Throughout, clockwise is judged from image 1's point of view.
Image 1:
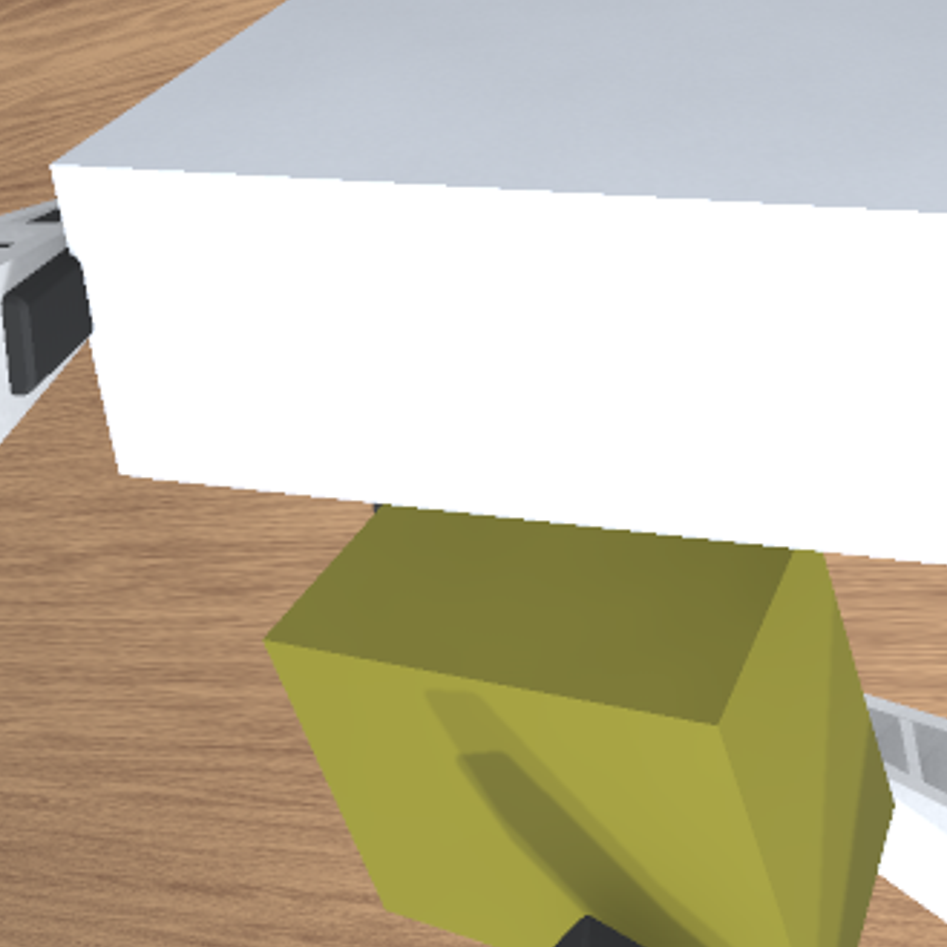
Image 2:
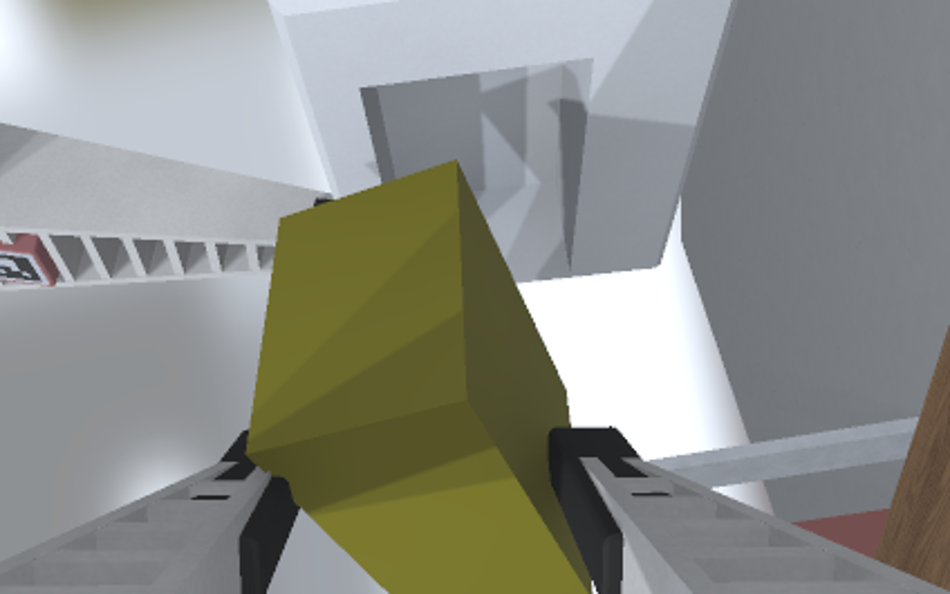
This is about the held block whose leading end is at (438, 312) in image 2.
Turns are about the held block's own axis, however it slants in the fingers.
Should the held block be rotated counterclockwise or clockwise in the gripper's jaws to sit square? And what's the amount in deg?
Counterclockwise, 22°
